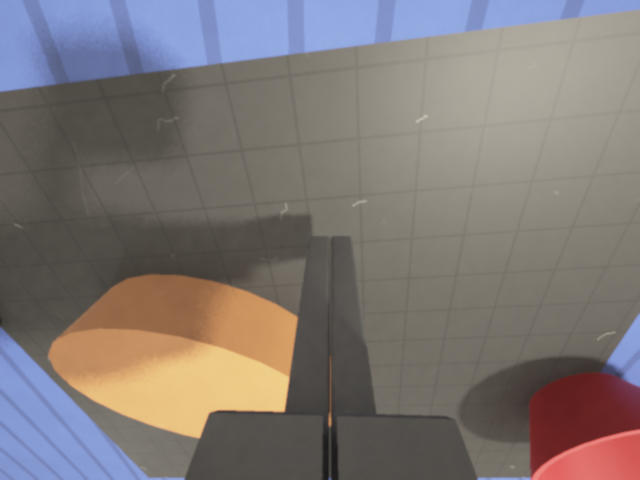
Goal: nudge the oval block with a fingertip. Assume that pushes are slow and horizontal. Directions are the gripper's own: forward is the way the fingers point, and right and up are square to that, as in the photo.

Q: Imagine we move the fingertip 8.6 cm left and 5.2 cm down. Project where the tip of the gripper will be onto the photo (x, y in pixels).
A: [163, 342]

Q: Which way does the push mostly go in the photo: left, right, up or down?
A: left

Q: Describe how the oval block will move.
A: It slides, and turns counterclockwise by about 30° (seen from above).

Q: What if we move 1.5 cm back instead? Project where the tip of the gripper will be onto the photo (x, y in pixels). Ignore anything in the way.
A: [330, 283]

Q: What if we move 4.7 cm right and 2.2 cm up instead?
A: [462, 208]

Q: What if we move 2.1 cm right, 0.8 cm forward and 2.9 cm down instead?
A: [373, 299]
